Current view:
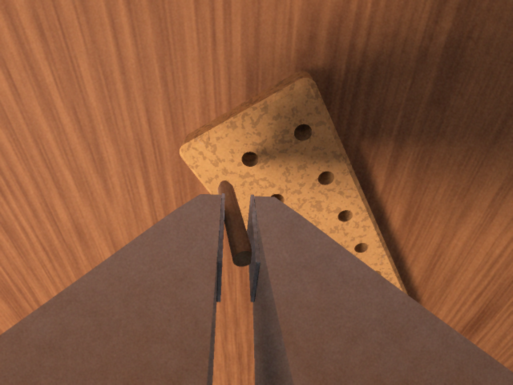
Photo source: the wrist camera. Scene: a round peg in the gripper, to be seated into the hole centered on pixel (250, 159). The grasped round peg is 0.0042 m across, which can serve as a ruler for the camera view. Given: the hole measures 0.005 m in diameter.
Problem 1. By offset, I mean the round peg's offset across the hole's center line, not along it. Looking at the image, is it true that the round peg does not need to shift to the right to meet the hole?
No
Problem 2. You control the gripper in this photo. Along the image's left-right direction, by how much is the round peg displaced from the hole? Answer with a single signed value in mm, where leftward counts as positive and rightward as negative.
+6.3 mm
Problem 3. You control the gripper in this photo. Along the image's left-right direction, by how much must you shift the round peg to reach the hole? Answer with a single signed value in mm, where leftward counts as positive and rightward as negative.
-6.3 mm
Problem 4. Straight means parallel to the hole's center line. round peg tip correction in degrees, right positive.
13
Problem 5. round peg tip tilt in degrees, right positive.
-13
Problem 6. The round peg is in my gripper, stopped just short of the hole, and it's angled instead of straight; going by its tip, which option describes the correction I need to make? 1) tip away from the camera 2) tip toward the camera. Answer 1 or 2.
2
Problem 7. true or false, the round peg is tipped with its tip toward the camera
false
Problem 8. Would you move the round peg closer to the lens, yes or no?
Yes
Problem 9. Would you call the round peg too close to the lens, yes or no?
No
